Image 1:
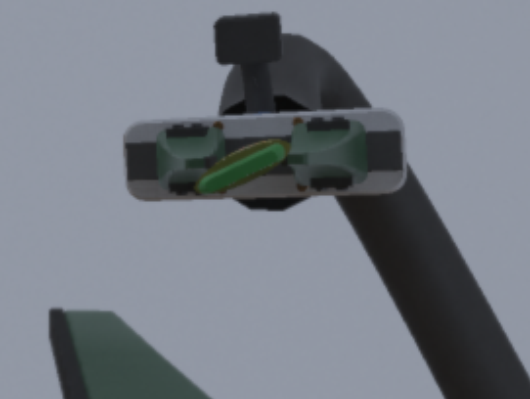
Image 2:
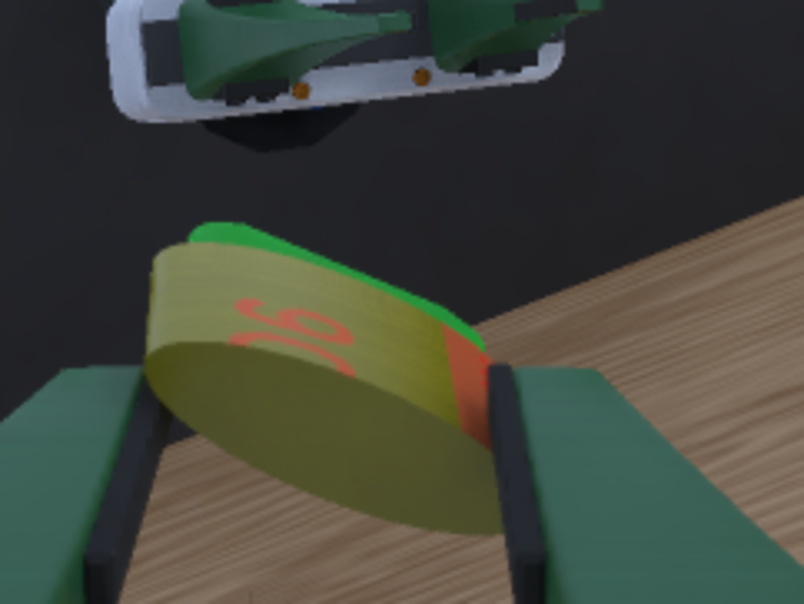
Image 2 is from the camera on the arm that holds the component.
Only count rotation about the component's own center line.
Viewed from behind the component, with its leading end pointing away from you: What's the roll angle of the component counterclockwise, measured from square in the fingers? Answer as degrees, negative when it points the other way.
-24

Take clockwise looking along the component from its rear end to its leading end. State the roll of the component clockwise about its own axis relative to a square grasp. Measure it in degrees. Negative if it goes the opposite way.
24

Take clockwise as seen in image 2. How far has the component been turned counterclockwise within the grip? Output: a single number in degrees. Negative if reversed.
-24

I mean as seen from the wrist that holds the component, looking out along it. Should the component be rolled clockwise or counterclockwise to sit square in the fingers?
Counterclockwise
